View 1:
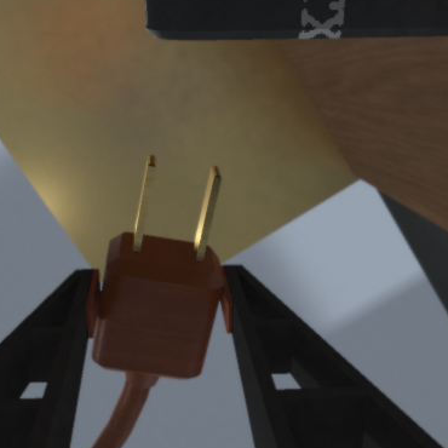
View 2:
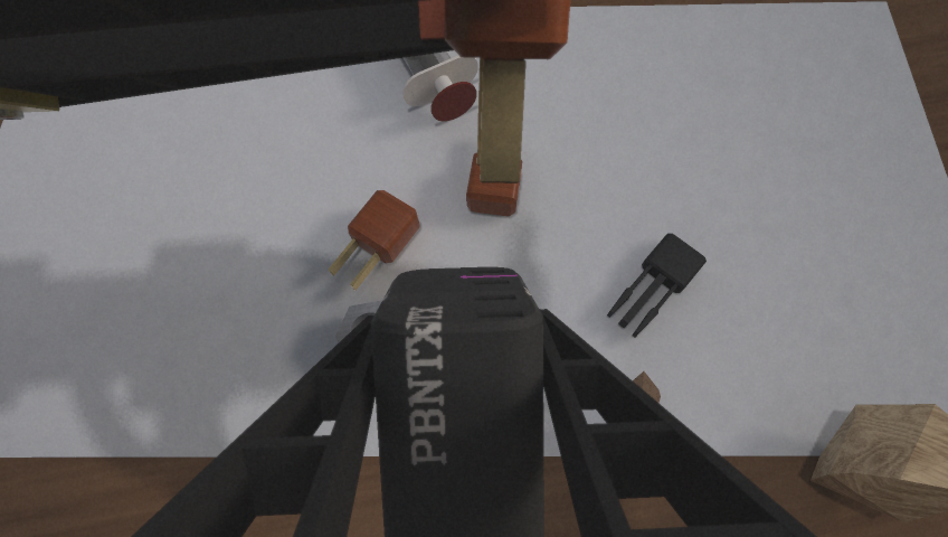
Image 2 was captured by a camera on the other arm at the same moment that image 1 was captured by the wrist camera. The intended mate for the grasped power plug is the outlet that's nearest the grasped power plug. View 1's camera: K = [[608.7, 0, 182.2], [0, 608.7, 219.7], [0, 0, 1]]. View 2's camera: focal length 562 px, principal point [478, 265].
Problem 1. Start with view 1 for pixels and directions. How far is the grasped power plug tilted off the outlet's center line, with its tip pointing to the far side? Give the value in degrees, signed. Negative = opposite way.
-2

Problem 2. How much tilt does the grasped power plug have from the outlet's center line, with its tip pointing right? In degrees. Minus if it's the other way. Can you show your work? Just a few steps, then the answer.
Tip at [184, 165]
30 mm back along its center line: [157, 298]
If it were straight, that would be at [186, 303]
The difference has a component of 28.9 px left
At about 4.75 px/mm, that's 28.9 / 4.75 = 6.1 mm
Its tail end leans asin(6.1 / 30) = 12° that way, so its tip points right
Answer: 12

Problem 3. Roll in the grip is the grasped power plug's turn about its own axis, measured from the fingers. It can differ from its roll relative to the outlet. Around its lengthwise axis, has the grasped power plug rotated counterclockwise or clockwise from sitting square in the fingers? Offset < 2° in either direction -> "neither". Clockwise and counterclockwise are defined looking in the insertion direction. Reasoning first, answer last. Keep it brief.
Across its tip, its midline runs from [148, 158] to [220, 171]
Square in the fingers, that would run from [148, 158] to [220, 171]
So it's rolled about 0°
Answer: neither

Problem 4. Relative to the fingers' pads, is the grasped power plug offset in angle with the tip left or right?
Right

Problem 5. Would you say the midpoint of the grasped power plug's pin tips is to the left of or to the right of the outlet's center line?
Left

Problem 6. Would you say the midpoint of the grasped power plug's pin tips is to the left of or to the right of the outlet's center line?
Left

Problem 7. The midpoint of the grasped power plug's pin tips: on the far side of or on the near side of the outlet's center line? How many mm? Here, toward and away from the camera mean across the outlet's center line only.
Near side, 0.2 mm

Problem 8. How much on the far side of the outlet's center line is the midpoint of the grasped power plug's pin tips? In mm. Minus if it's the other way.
-0.2

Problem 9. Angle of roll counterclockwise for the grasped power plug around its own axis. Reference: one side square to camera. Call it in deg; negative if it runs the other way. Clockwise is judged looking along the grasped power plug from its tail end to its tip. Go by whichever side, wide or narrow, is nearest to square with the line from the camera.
-6
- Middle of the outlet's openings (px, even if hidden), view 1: [214, 30]
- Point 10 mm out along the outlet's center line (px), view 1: [214, 87]
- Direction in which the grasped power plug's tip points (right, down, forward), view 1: [0.19, -0.90, -0.38]
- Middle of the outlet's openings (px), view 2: [496, 305]
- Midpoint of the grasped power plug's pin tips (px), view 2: [496, 173]
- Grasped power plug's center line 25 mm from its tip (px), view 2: [502, 13]
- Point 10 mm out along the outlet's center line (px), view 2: [495, 253]
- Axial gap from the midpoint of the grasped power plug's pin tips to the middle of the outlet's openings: 24.6 mm
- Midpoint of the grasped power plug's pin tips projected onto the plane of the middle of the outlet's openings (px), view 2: [499, 313]
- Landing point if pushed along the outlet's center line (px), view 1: [183, 31]

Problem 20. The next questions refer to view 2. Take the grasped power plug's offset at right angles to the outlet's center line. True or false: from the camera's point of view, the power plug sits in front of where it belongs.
True

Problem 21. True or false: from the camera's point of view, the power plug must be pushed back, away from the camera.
True
